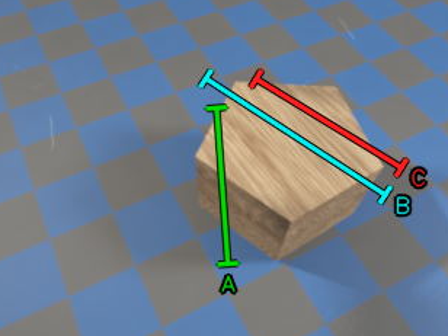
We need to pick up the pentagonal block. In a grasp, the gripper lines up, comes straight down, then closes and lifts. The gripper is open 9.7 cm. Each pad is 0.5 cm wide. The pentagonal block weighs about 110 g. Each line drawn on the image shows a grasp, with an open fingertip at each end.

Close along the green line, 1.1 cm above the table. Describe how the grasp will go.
It slips out as the fingers close.
